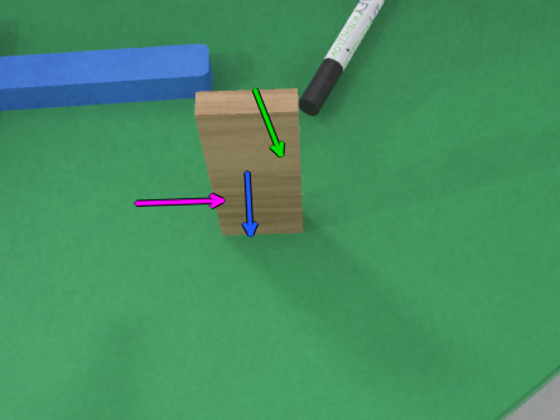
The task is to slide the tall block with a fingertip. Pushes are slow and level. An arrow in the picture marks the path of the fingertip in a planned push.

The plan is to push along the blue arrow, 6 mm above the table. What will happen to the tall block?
It slides, and turns counterclockwise by about 55° (seen from above).
